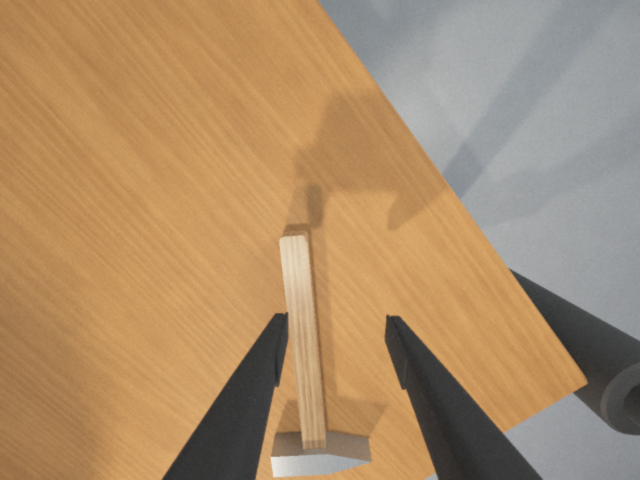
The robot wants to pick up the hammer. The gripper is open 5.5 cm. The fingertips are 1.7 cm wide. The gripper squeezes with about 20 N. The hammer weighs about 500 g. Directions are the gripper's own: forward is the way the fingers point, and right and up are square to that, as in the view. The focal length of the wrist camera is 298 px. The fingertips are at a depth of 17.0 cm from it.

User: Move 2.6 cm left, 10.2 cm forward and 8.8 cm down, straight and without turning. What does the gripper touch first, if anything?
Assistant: Nothing
